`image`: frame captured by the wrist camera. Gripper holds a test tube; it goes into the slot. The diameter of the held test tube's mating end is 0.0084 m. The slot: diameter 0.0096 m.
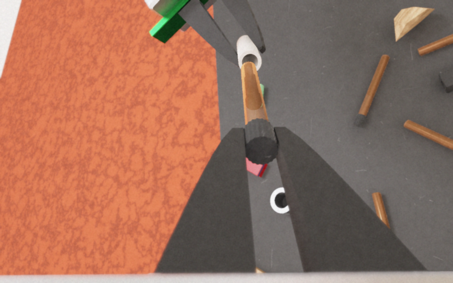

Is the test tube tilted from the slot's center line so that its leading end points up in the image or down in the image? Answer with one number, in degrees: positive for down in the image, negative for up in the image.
-3

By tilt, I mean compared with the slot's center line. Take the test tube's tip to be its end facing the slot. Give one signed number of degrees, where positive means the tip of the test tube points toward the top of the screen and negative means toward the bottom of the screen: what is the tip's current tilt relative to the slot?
3

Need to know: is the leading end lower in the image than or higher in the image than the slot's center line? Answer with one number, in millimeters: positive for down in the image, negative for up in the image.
0.8
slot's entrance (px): [250, 62]
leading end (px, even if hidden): [248, 68]
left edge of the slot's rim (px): [241, 62]
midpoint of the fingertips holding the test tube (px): [258, 135]
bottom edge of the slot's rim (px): [249, 70]
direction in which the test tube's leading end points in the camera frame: [0.02, -0.51, 0.86]
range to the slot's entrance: 18.3 cm

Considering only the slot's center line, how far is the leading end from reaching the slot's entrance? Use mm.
Can't tell exactly when looking along the axis: roughly 9 to 28 mm. A look from the side would help.
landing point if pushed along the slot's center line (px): [247, 63]
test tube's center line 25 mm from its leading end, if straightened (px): [251, 81]
